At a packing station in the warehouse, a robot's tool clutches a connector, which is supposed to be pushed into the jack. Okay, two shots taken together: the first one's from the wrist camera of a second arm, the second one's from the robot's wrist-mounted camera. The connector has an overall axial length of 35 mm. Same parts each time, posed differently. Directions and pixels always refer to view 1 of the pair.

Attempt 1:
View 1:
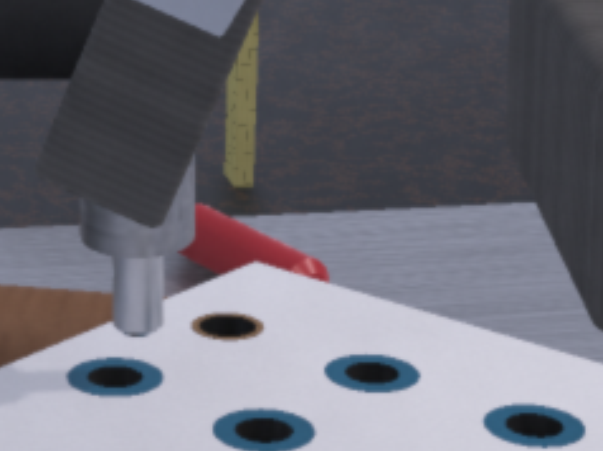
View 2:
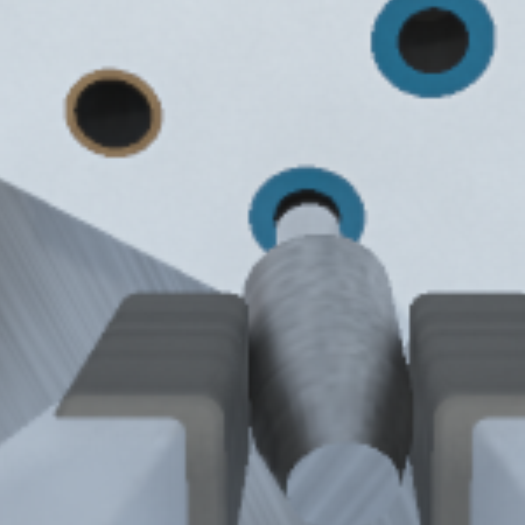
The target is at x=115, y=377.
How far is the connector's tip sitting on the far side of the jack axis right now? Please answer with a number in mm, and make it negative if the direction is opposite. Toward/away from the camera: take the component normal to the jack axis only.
0
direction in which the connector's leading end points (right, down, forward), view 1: [-0.01, 0.95, 0.30]

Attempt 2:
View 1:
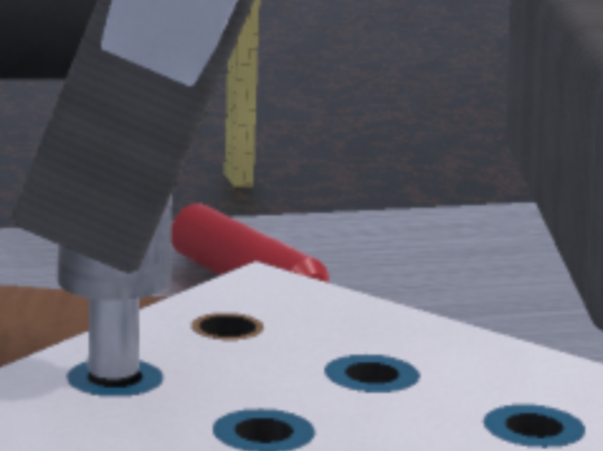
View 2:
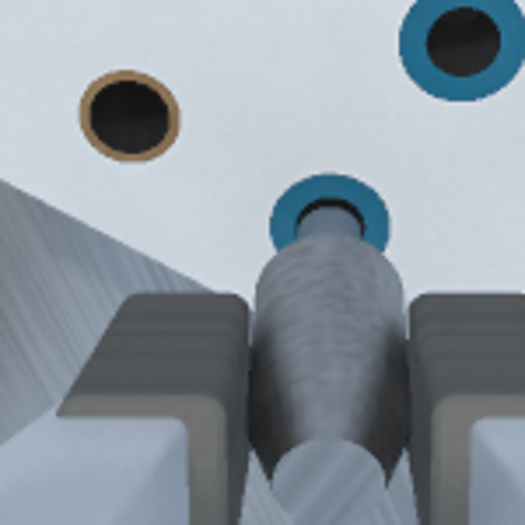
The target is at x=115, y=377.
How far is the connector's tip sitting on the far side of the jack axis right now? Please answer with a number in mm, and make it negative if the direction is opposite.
0
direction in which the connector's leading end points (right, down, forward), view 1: [-0.02, 0.97, 0.23]

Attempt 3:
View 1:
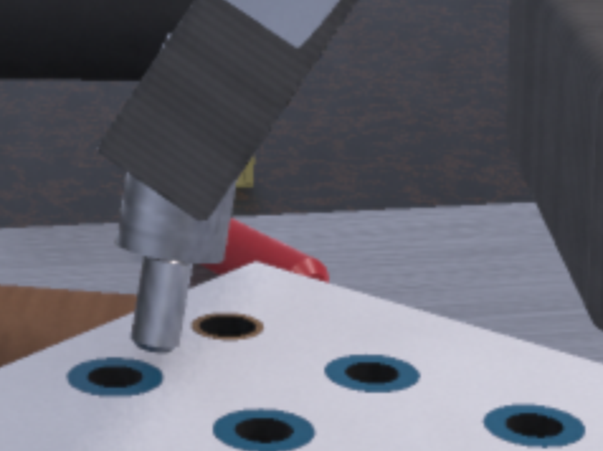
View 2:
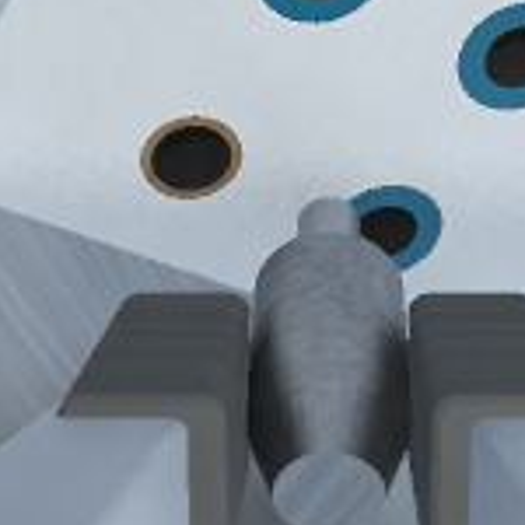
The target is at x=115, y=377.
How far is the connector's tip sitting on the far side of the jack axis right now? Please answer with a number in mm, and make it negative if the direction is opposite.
+5
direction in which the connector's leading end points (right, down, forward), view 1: [-0.16, 0.99, 0.05]

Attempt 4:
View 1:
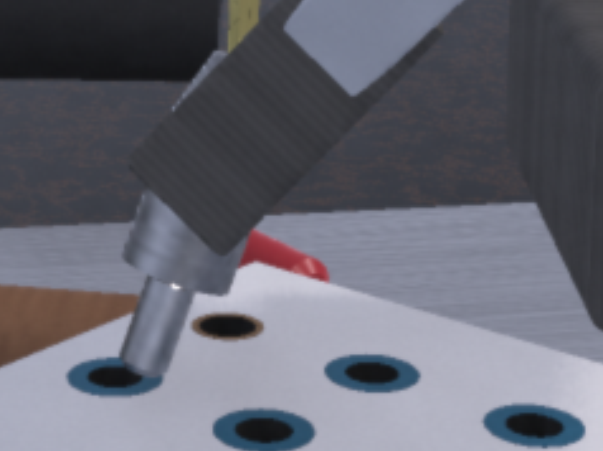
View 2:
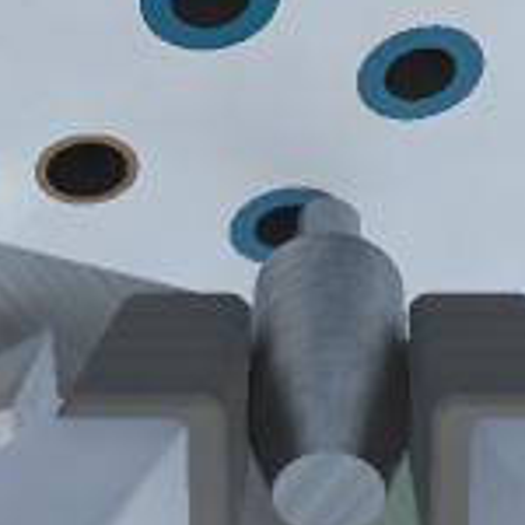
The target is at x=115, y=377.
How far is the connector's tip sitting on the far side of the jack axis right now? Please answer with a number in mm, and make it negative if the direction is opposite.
-4
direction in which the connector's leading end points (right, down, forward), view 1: [-0.33, 0.94, 0.07]

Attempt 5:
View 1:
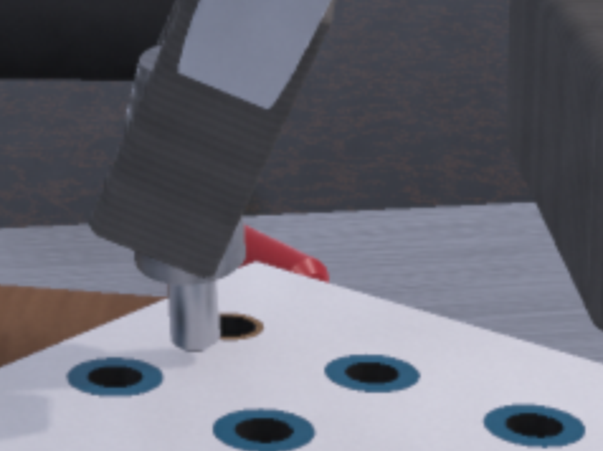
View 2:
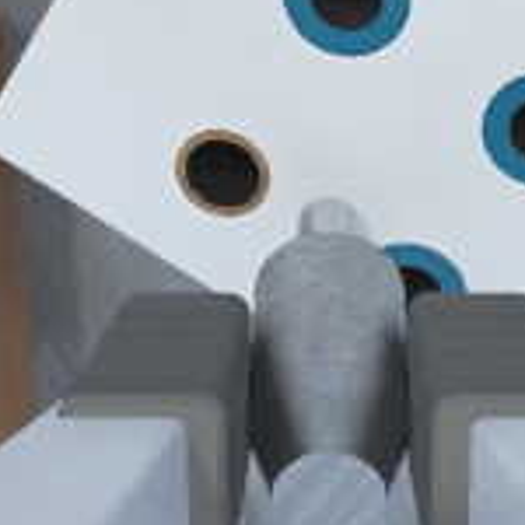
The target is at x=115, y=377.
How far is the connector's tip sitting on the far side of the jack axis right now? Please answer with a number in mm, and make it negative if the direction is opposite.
+6
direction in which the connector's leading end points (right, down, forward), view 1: [0.05, 0.92, 0.39]

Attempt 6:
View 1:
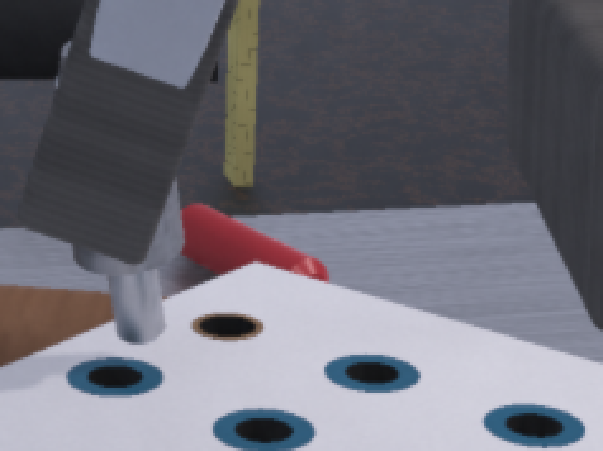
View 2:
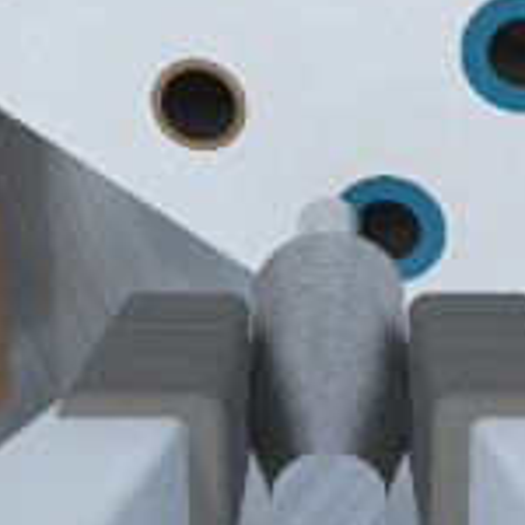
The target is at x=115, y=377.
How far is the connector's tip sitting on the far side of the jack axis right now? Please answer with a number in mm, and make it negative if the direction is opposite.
+4
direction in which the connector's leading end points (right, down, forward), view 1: [0.11, 0.92, 0.37]
